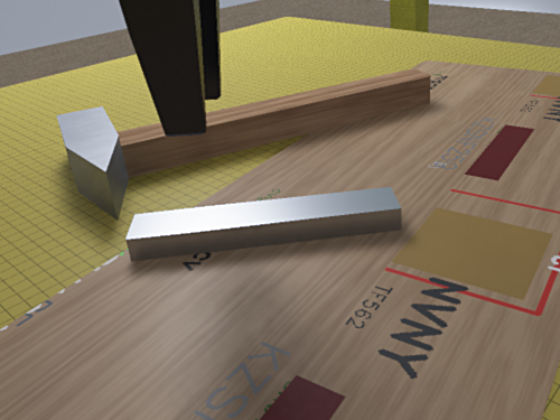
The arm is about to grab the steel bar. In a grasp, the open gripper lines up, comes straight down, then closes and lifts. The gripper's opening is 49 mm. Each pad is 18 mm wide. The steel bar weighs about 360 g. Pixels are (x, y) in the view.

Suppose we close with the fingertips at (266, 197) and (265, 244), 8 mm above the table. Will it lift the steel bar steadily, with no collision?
Yes
